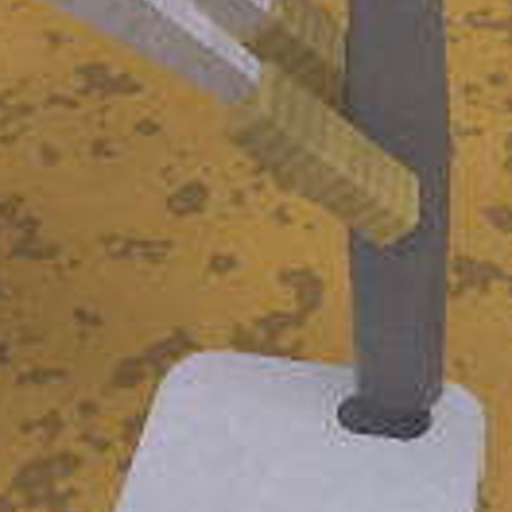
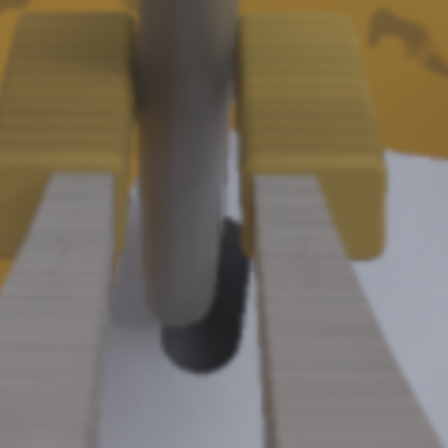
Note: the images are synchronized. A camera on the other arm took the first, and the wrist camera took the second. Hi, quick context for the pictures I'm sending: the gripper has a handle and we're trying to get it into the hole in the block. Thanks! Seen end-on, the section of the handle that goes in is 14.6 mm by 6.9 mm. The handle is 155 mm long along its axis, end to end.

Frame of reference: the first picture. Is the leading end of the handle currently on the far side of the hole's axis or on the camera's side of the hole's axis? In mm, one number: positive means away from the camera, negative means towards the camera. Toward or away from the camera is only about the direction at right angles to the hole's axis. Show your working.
The first picture: bottom at (399, 400), hole at (384, 416)
The second picture: bottom at (184, 262), hole at (206, 292)
Let g be the gap along the axis, d the offset away from the first picture's camera, and s the offset to the right in the first picture
s ≈ 2.6 mm
In the first picture it looks 2.5 mm out along the axis: 0.56 g + 0.83 d - 0.01 s = 2.5
In the second picture it looks -2.4 mm across the axis (right is positive): -1.0 d - 0.09 s = -2.4
Solving: g = 1.3 mm, d = 2.2 mm
Answer: 2.2
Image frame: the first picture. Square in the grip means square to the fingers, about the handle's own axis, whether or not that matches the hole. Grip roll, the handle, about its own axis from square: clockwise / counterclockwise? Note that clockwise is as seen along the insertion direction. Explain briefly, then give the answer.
Across its bottom, its midline runs from (374, 397) to (425, 403)
Square in the fingers, that would run from (373, 400) to (425, 401)
So it's rolled about 8° clockwise
Answer: clockwise
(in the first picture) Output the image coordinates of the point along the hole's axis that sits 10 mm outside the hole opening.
(383, 381)
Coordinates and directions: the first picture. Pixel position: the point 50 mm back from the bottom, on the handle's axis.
(397, 190)
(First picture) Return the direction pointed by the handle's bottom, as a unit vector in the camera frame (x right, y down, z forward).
[-0.03, 0.62, 0.78]
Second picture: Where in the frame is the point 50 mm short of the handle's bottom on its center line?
(187, 81)
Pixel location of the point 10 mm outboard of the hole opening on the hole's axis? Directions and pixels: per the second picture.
(208, 263)
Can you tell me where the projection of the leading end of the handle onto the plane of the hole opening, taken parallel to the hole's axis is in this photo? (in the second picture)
(184, 266)
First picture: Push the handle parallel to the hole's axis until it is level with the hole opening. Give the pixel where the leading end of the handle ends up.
(399, 405)
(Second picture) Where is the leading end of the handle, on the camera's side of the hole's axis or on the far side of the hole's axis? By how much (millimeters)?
far side, 2.5 mm
